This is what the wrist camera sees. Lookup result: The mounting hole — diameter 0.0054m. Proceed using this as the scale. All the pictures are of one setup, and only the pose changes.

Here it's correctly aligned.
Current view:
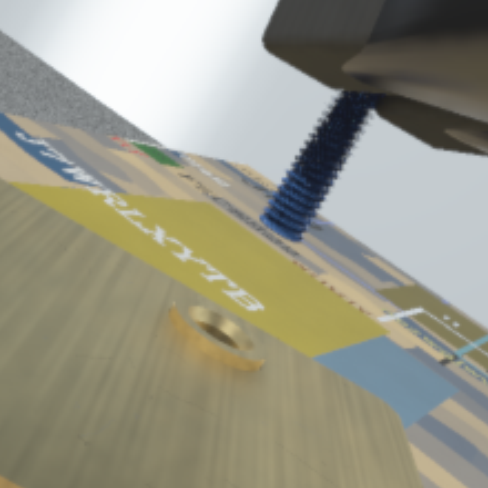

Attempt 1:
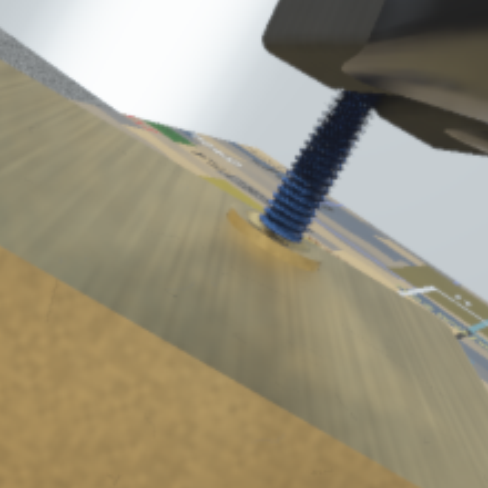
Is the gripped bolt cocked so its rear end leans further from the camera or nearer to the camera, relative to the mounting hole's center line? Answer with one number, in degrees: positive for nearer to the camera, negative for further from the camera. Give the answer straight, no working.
0.1
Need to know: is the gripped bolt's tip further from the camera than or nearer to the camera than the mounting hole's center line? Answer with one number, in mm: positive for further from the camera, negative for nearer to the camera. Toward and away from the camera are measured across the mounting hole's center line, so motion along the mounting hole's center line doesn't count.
-0.1
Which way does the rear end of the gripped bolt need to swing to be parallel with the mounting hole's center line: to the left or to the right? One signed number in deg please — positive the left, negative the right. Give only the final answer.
0.1
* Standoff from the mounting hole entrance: 0.2 mm
